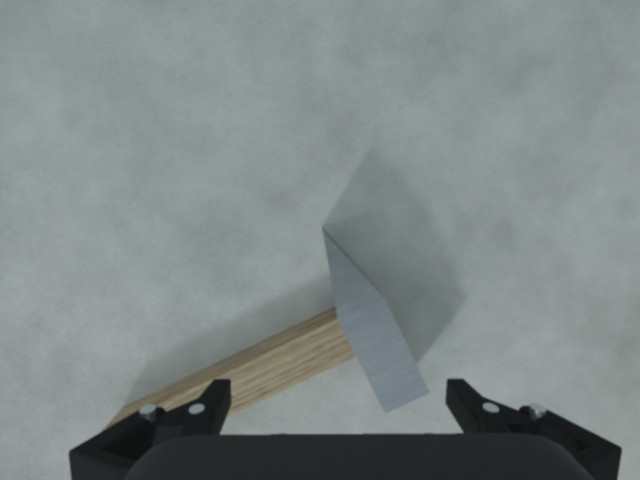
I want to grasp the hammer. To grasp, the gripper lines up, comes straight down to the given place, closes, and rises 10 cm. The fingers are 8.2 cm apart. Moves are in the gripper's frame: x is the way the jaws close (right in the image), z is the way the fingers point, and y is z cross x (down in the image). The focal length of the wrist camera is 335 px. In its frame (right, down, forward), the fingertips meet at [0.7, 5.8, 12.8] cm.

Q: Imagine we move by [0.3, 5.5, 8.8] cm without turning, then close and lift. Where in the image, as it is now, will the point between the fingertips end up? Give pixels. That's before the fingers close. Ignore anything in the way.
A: [332, 388]

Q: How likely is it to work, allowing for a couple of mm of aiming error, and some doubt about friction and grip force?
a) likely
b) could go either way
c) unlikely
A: c
